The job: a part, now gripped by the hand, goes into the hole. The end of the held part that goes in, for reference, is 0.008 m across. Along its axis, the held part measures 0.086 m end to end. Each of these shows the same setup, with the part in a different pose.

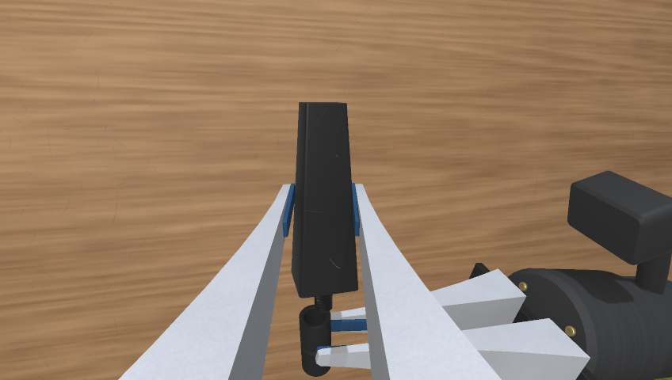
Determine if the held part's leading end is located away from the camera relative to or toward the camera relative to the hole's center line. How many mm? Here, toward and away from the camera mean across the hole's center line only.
1.9 mm away
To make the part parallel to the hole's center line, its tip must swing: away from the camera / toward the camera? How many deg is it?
12 degrees away
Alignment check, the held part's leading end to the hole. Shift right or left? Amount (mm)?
3.8 mm left
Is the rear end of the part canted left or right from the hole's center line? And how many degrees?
1 degree right
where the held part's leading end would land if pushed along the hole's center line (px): (323, 312)
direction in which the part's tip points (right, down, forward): [0.00, 0.96, 0.27]

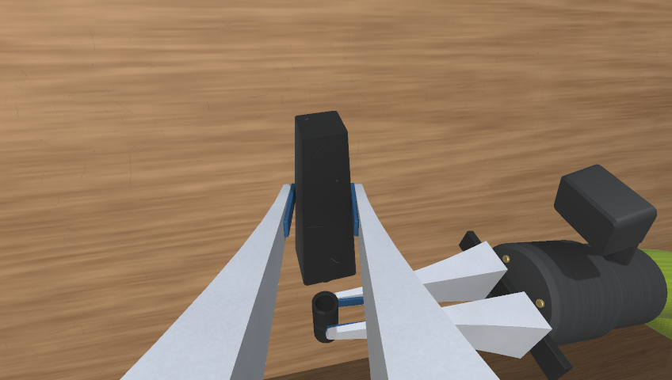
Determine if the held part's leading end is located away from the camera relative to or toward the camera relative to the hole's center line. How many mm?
4.7 mm away
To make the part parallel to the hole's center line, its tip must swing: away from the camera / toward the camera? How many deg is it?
0 degrees
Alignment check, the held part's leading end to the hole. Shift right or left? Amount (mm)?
0.4 mm left
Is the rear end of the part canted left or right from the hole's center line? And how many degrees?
0 degrees
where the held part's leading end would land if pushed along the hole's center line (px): (325, 294)
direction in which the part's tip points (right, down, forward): [0.00, 0.74, 0.67]

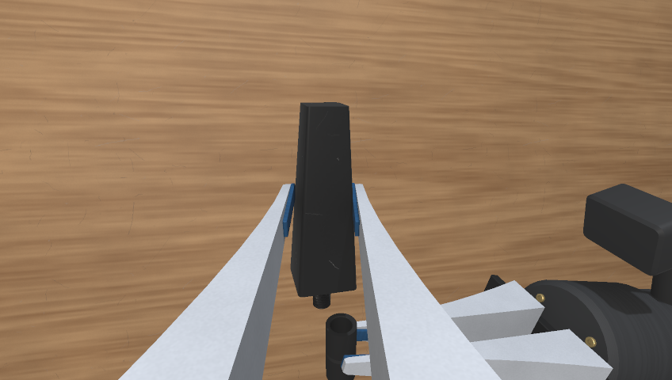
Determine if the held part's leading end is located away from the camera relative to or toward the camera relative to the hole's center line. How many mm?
5.4 mm away
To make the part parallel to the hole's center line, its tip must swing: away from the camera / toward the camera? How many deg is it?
6 degrees away
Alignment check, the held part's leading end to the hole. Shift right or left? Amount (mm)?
8.6 mm right
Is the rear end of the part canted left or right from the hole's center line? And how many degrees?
1 degree right
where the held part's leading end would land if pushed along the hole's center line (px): (321, 315)
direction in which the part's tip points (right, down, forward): [-0.02, 0.94, 0.33]

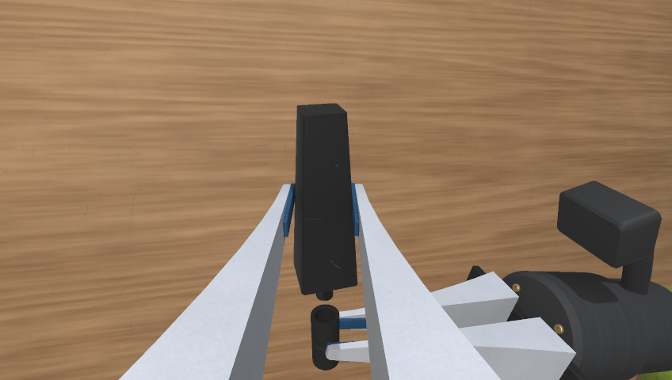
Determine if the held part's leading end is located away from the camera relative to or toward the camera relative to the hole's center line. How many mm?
0.0 mm
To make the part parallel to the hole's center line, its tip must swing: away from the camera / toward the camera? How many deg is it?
0 degrees
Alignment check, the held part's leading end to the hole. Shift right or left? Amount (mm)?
0.0 mm
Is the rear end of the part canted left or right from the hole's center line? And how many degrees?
0 degrees
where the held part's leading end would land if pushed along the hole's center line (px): (325, 314)
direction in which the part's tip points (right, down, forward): [0.00, 0.89, 0.45]

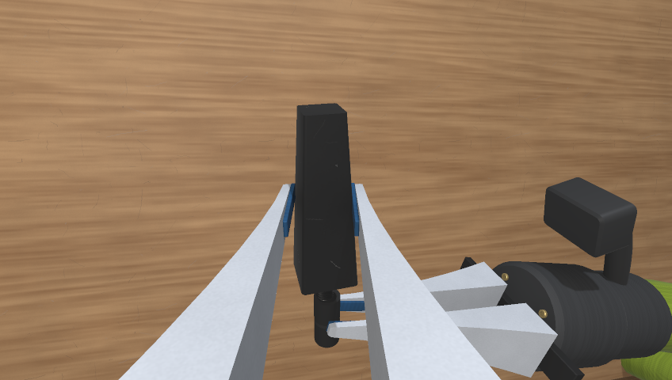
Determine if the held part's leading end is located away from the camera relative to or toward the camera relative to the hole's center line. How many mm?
15.3 mm toward
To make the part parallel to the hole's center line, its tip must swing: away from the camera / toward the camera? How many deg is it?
0 degrees
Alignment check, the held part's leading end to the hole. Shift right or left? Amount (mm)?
1.1 mm right
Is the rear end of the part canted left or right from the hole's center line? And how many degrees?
1 degree left
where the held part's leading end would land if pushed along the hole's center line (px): (324, 318)
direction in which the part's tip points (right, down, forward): [0.00, 0.89, 0.45]

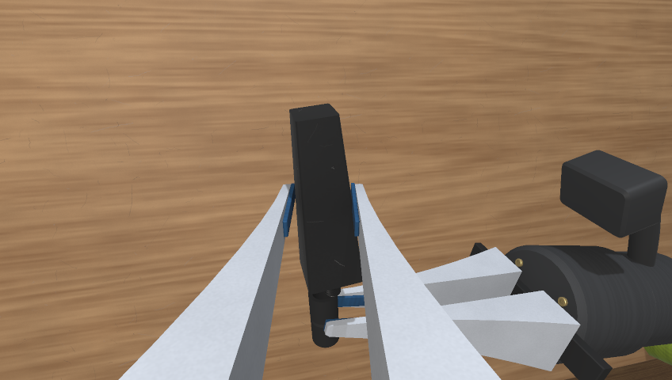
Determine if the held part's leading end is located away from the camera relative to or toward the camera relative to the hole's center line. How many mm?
0.5 mm toward
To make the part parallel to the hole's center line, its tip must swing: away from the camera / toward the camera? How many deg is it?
2 degrees toward
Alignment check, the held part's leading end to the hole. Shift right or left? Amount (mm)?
4.7 mm left
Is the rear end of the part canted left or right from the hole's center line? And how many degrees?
2 degrees left
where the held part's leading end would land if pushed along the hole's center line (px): (332, 291)
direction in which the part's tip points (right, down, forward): [0.07, 0.86, 0.50]

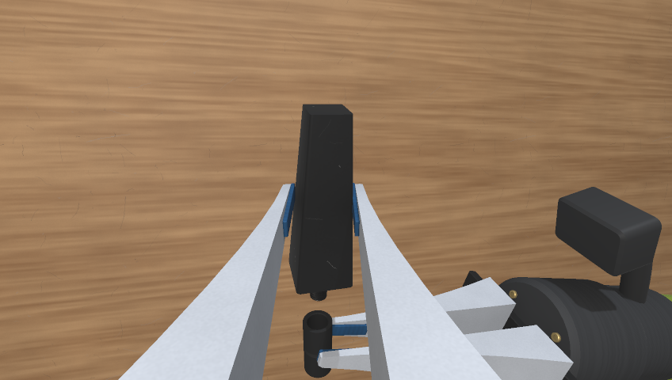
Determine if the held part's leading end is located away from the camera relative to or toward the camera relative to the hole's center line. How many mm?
4.5 mm away
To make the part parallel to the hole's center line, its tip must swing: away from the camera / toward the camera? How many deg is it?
0 degrees
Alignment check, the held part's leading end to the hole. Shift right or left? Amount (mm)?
0.5 mm left
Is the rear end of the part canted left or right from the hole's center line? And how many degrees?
2 degrees right
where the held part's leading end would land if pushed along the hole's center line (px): (318, 313)
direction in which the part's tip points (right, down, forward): [-0.06, 0.89, 0.45]

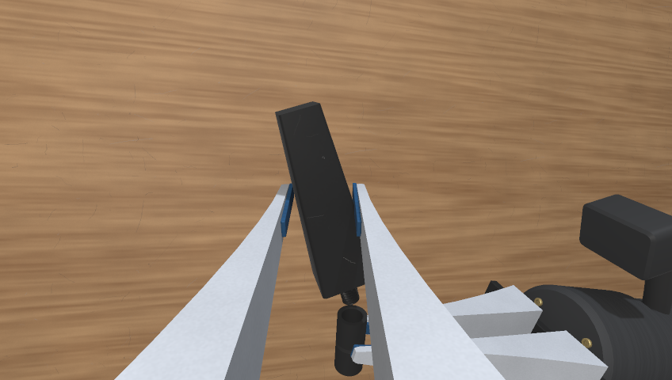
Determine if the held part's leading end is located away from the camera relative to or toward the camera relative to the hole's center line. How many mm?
1.3 mm toward
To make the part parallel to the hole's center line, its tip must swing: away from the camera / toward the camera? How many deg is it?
0 degrees
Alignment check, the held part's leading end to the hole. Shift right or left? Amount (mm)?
1.1 mm right
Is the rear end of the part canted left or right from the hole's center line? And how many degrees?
17 degrees left
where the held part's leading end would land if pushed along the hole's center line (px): (349, 316)
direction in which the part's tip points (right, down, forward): [0.24, 0.91, 0.34]
